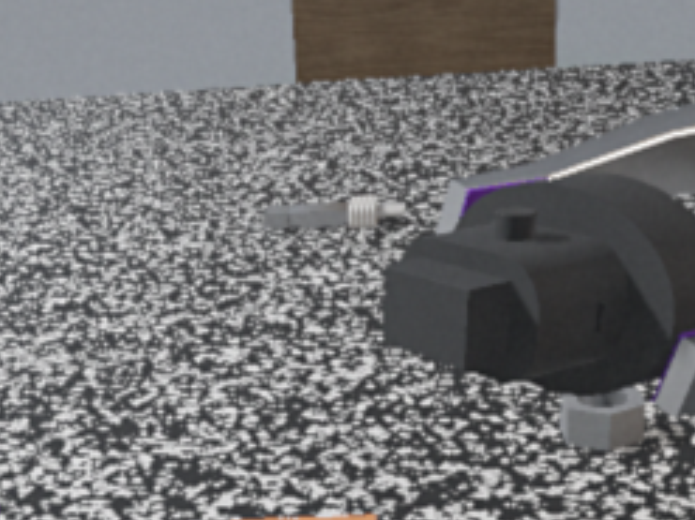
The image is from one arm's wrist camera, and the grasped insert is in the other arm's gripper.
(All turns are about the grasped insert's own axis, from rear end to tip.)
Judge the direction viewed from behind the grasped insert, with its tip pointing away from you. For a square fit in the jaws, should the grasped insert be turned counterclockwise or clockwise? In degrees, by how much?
Counterclockwise, 17.6°
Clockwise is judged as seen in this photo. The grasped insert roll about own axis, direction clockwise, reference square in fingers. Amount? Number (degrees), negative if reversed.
-17.6
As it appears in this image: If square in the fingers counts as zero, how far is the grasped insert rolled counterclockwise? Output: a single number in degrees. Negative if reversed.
17.6
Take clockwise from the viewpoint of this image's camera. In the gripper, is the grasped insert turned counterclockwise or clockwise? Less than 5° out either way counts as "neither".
Counterclockwise
